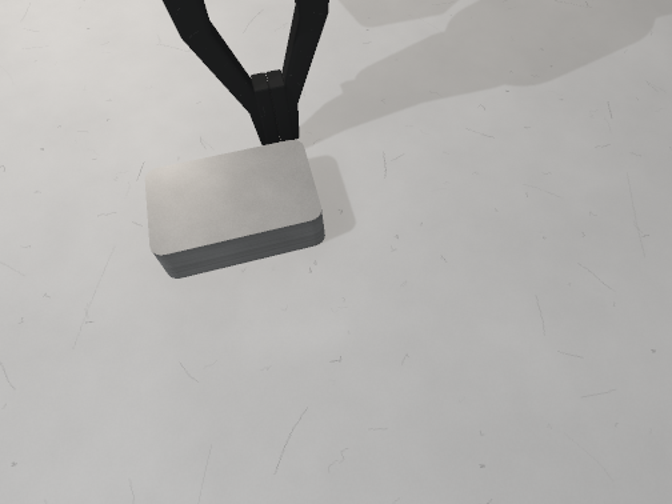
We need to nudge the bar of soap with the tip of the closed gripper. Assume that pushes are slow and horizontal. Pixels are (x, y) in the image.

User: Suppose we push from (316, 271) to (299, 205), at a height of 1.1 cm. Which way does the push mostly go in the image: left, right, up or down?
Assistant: up

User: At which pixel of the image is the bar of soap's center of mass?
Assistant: (236, 207)

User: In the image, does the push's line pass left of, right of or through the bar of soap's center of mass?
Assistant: Right of it

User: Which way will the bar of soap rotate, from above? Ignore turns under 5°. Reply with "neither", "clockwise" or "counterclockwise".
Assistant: counterclockwise
